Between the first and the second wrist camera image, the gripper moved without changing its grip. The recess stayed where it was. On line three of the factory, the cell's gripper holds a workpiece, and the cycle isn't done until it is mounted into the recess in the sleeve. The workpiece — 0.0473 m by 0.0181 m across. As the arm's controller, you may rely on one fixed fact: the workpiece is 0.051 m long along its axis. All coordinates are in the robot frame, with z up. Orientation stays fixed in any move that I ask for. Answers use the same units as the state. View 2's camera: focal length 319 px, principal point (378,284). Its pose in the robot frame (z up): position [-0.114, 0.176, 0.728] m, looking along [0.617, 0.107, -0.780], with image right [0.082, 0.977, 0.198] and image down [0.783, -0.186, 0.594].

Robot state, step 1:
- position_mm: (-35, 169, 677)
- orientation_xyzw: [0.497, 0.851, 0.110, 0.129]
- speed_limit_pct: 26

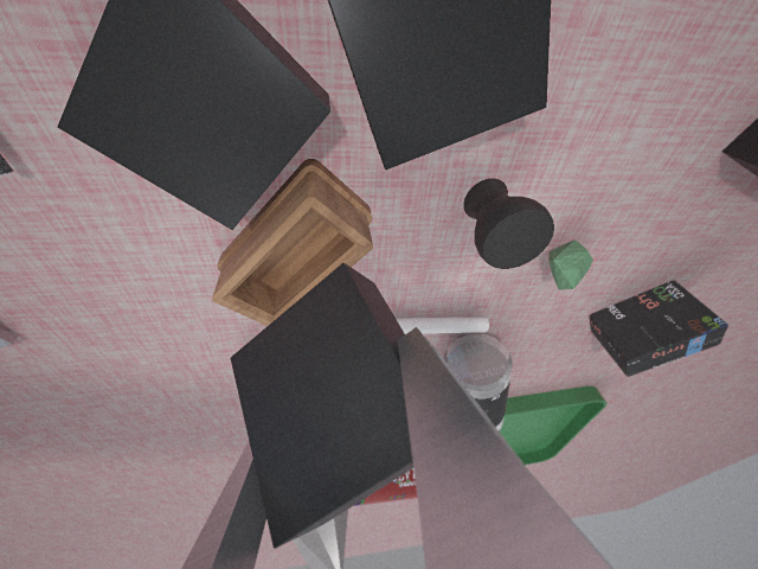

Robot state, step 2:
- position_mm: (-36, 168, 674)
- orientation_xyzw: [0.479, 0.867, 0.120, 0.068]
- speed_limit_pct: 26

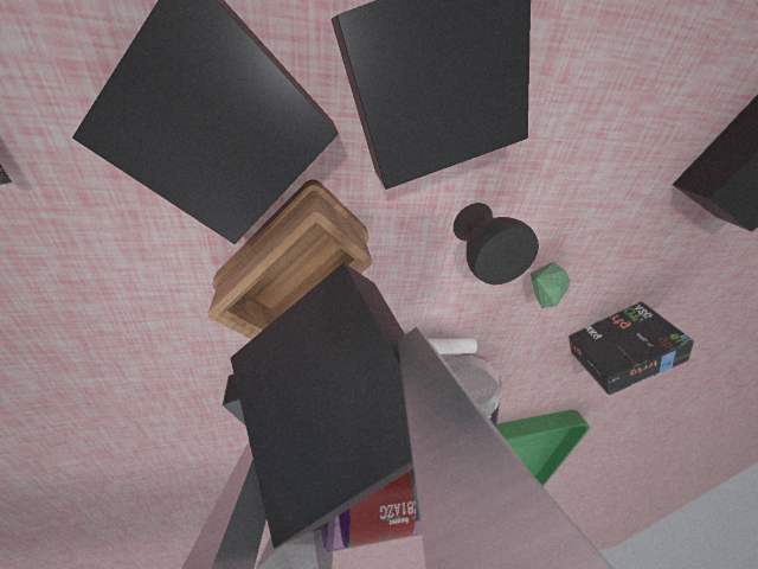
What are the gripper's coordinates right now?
(-36, 168, 674)
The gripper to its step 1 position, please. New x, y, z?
(-35, 169, 677)
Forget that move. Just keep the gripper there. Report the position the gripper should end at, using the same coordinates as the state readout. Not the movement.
(-36, 168, 674)
